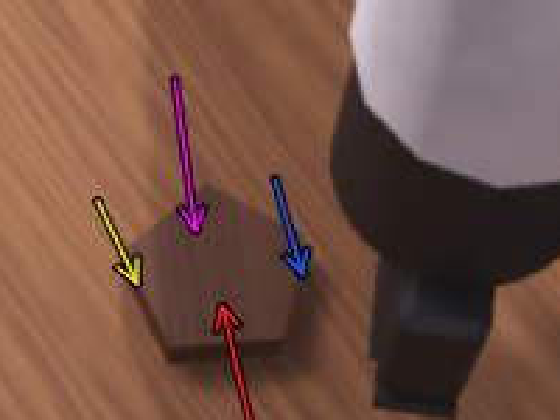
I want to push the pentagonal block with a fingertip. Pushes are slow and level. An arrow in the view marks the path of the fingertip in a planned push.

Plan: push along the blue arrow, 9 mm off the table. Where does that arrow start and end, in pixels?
From [274, 178] to [302, 274]

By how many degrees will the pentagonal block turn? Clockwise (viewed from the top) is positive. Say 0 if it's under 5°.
34
